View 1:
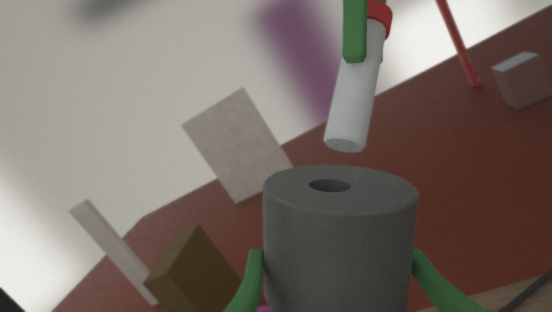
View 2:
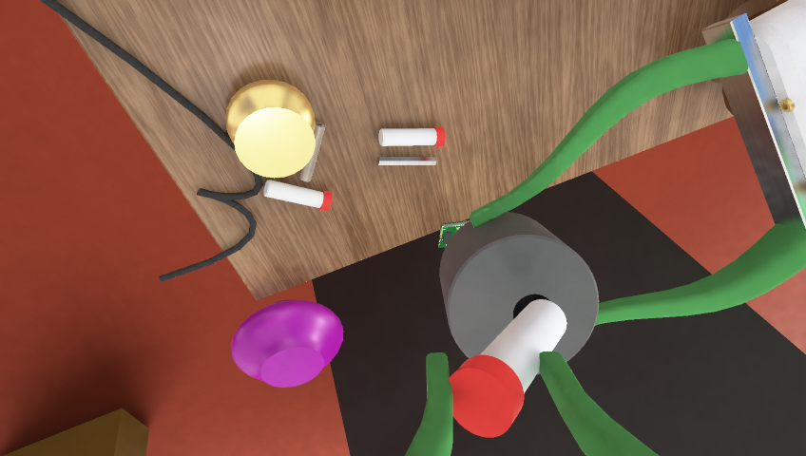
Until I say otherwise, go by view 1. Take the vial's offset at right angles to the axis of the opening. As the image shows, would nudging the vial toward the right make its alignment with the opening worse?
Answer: Yes
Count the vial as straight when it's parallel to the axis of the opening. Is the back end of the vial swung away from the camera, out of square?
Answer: Yes
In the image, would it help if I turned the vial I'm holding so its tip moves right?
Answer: Yes
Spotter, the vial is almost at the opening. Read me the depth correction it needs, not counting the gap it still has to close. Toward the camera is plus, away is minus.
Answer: -1.0 mm
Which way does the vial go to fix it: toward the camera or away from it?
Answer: Away from the camera, 1.0 mm.
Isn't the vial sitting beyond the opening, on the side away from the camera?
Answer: No
